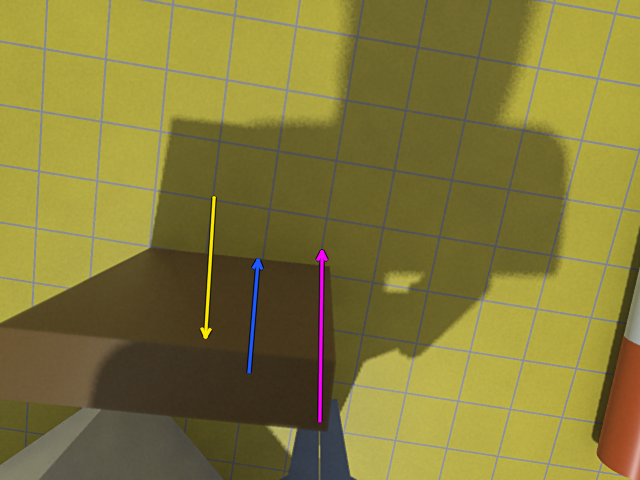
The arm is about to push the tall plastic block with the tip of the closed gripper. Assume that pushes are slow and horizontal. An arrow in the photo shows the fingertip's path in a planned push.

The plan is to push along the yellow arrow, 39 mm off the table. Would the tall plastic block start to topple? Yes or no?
Yes
